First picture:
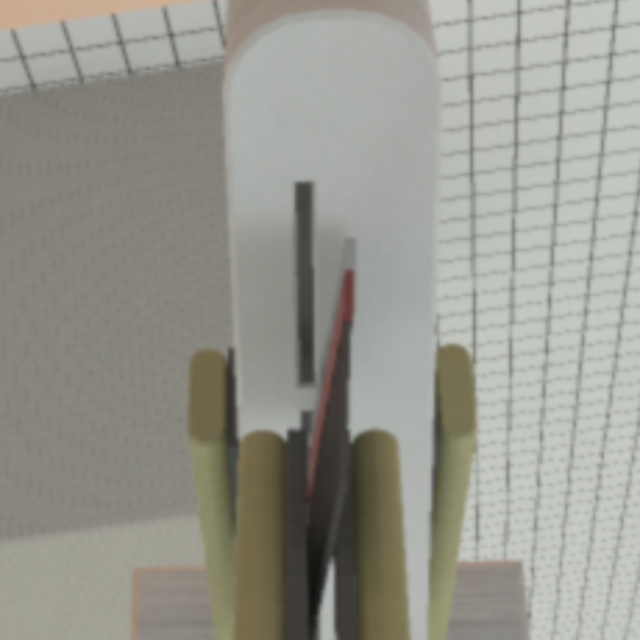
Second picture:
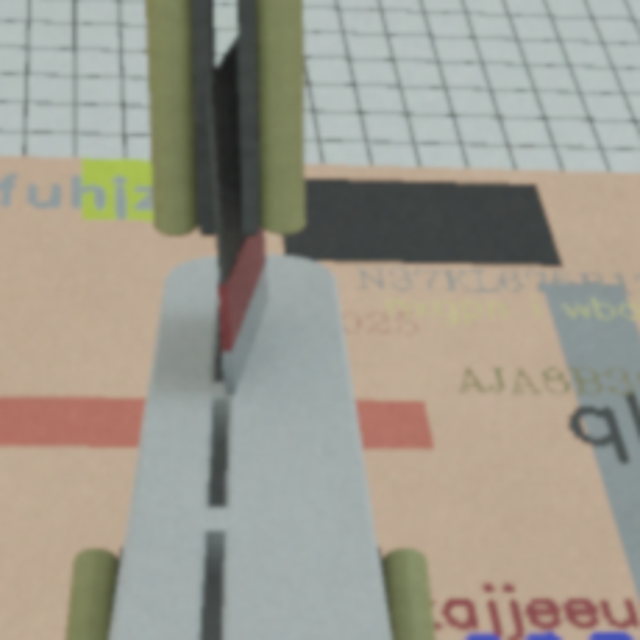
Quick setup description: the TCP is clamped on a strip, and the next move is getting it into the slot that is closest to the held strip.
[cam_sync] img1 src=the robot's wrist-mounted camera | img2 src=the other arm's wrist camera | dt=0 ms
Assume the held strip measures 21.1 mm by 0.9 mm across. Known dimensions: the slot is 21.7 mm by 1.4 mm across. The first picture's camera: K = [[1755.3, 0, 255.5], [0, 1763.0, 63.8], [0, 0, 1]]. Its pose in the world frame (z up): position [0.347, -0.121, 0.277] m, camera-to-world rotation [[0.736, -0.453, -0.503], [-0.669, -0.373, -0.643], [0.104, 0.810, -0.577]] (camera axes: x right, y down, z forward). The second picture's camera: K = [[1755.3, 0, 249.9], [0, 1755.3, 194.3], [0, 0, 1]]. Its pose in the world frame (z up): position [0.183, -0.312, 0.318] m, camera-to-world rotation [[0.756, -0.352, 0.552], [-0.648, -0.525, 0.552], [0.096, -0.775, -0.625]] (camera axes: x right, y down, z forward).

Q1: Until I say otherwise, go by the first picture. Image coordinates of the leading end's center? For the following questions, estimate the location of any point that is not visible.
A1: [333, 330]
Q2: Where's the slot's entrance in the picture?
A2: [305, 288]
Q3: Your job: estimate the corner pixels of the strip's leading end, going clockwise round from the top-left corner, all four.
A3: [345, 237], [356, 238], [321, 417], [311, 415]
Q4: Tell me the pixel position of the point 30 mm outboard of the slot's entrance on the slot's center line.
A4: [314, 553]
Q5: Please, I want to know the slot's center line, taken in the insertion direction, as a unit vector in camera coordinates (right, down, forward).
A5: [0.00, -0.51, 0.86]
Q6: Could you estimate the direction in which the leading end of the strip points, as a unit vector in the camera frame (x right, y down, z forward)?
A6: [0.07, -0.57, 0.82]
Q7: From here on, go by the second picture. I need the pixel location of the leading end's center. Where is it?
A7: [248, 344]
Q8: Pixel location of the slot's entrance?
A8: [223, 338]
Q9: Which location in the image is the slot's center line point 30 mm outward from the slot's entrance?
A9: [222, 14]
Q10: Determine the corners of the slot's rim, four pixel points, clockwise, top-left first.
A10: [217, 300], [232, 300], [230, 381], [213, 381]
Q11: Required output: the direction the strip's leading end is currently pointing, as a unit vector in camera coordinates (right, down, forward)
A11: [0.06, 0.95, 0.32]
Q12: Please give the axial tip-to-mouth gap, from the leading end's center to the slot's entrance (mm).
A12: 0.9 mm
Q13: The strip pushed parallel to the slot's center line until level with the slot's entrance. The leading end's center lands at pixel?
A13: [248, 353]
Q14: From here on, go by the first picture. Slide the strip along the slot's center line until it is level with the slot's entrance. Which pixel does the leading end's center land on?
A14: [332, 324]
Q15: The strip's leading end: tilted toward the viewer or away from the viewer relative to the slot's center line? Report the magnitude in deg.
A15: Toward, 3 degrees
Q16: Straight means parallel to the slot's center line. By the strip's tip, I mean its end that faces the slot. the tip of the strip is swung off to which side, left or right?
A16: right
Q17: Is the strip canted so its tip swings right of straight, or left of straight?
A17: Right
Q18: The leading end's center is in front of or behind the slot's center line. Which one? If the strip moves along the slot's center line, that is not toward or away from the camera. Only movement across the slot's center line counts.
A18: Behind
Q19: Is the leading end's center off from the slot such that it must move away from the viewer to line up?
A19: No
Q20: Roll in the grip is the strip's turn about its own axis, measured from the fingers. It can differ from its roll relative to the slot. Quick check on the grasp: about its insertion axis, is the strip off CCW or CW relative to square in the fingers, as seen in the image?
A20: CW
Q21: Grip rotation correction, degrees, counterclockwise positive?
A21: +8°
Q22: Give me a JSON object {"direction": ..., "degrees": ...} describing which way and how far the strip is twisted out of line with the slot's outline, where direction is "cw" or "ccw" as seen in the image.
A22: {"direction": "cw", "degrees": 8}
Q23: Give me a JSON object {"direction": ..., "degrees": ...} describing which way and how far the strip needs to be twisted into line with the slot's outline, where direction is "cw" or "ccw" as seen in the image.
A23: {"direction": "ccw", "degrees": 8}
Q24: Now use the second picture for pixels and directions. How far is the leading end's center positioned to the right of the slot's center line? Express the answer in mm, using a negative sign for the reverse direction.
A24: 2.3
